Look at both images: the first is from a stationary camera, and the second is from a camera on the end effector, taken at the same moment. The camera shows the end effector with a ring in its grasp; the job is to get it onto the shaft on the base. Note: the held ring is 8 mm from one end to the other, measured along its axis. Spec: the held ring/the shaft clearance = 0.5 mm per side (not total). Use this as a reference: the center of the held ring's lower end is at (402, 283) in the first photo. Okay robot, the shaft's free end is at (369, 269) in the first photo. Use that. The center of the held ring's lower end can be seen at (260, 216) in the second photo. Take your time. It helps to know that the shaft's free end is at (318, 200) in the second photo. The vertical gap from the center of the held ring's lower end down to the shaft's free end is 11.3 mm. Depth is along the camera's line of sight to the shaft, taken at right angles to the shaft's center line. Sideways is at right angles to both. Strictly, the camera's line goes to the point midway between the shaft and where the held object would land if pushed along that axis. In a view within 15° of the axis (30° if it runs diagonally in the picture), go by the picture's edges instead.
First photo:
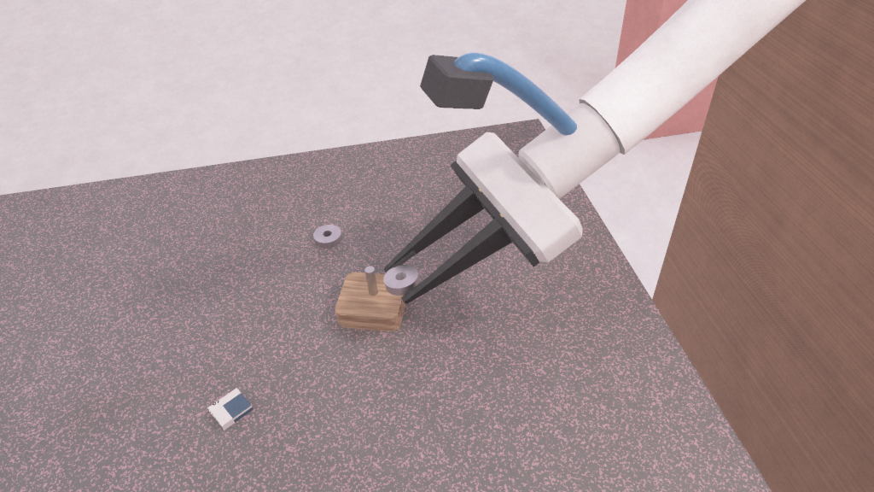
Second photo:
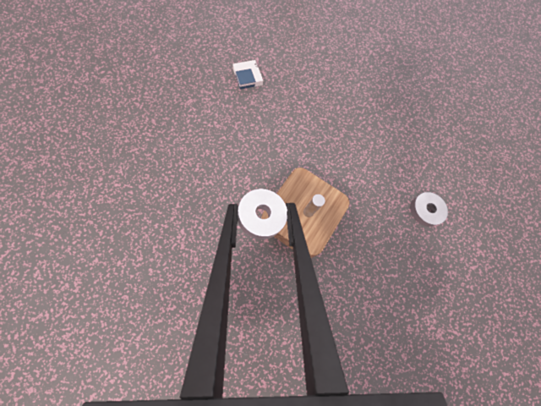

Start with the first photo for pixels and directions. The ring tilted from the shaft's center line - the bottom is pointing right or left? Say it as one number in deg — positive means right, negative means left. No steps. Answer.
6

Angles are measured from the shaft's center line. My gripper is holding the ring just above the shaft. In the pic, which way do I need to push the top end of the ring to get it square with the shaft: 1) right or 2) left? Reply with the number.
1

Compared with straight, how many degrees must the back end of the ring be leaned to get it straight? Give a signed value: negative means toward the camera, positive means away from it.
-6°

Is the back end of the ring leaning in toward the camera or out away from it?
away

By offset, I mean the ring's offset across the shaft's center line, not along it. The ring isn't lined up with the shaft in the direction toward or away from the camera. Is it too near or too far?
Too near
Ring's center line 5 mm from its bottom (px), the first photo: (401, 279)
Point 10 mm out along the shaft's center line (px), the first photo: (368, 261)
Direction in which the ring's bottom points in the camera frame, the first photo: [0.17, 0.78, 0.60]
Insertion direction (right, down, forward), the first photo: [0.04, 0.74, 0.68]
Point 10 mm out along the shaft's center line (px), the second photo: (322, 195)
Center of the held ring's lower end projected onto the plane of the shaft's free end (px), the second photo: (259, 220)
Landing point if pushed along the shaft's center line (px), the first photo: (403, 292)

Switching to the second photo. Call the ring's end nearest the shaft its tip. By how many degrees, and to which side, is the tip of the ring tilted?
4° to the left

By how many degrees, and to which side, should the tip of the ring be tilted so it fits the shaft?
4° to the right
